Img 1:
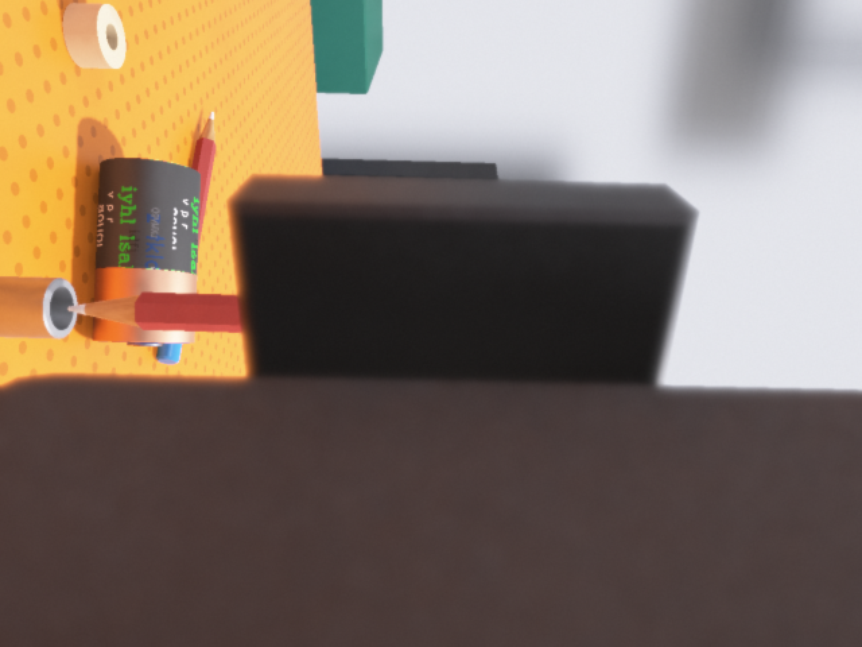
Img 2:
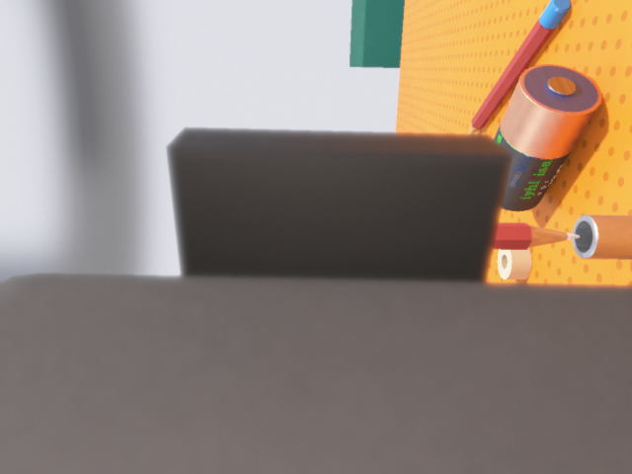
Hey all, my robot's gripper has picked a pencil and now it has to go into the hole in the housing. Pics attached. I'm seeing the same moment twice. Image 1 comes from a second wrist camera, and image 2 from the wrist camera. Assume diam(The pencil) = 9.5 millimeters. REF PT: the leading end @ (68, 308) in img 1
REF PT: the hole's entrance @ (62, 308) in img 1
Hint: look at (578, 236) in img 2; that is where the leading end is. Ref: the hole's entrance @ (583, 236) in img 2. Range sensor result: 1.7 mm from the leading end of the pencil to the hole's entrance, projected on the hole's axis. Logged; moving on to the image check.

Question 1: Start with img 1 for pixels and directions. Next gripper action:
It's lined up and straight, so guide it straight in.
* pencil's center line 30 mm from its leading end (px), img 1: (189, 312)
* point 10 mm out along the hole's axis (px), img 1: (102, 309)
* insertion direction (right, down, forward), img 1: [-1.00, -0.03, 0.00]
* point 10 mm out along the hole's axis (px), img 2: (554, 236)
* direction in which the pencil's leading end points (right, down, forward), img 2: [1.00, 0.01, 0.03]
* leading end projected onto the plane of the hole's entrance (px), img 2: (583, 236)
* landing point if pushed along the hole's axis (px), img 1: (62, 308)
